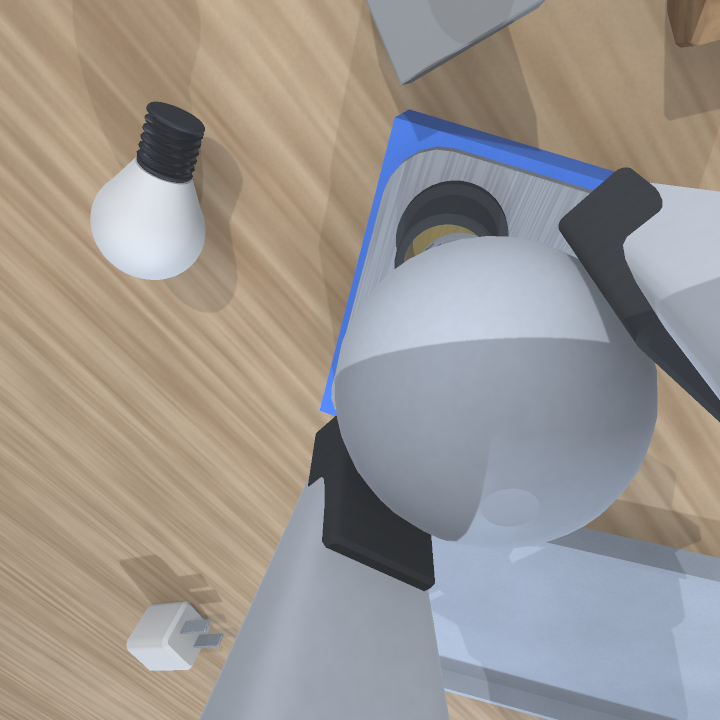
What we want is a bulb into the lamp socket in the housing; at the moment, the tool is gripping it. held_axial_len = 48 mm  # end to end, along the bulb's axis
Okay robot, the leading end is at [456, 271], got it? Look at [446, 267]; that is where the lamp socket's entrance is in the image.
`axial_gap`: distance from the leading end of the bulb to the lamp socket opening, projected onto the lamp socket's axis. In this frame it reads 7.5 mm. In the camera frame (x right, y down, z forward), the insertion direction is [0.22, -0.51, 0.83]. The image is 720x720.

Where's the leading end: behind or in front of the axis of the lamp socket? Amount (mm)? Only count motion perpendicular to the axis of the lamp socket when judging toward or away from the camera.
In front, 2.2 mm

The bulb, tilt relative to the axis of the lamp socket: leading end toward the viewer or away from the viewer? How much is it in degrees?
Toward, 1°

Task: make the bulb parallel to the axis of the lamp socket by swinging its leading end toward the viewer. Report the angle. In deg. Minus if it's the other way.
-1

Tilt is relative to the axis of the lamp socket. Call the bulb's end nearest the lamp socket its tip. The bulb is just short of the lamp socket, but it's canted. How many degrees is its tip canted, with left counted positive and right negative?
+8°

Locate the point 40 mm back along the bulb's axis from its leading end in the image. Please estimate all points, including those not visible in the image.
[493, 437]

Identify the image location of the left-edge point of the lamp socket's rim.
[403, 262]

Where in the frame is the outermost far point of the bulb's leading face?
[450, 308]

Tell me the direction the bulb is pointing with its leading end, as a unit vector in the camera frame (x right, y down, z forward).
[0.08, -0.55, 0.83]

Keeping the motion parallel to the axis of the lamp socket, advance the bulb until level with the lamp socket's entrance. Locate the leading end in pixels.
[458, 256]
